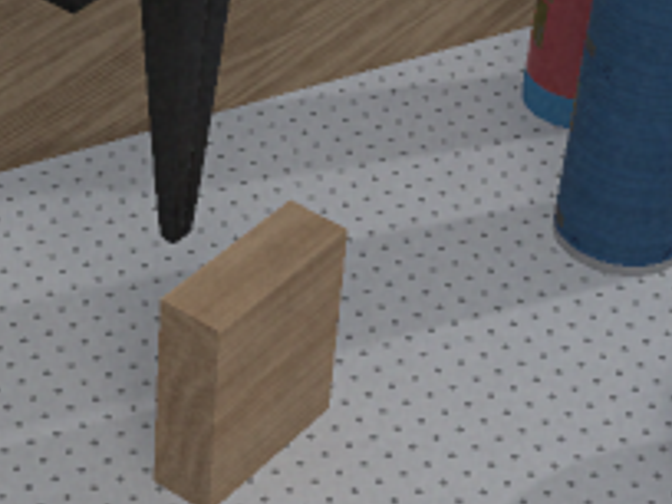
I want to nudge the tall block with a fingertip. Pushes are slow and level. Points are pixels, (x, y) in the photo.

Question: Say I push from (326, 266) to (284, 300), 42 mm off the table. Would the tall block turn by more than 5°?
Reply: No
